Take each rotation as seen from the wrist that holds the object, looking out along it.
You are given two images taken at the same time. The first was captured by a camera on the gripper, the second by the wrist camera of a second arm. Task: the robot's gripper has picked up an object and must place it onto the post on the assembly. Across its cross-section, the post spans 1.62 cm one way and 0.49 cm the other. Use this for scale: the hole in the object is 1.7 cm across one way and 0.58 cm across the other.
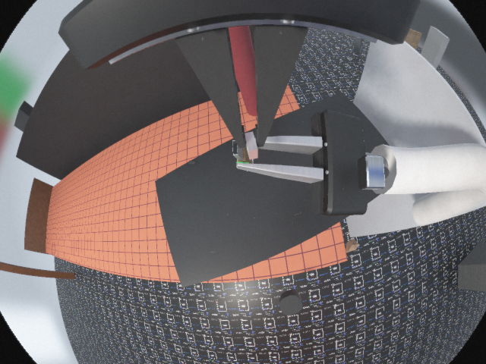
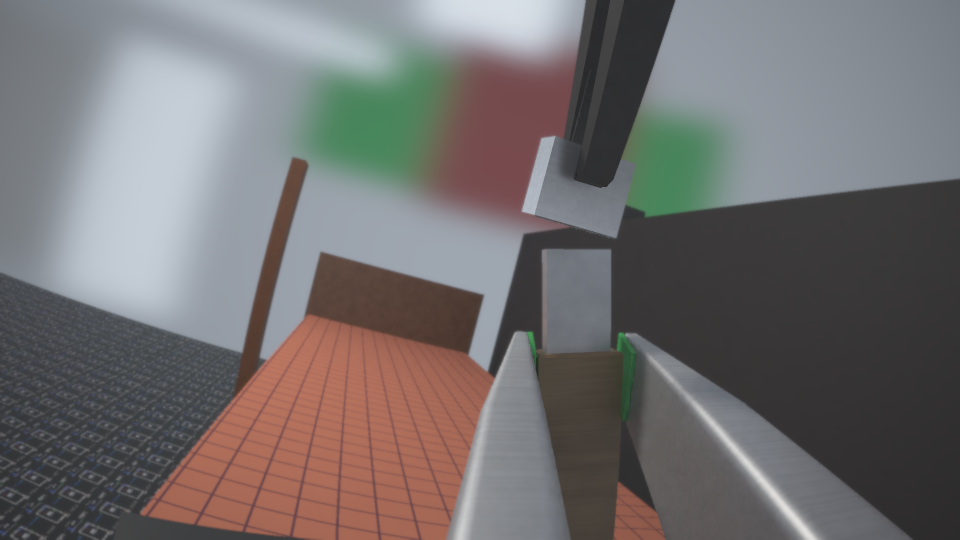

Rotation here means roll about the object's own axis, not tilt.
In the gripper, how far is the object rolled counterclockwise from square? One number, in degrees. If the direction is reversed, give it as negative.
9
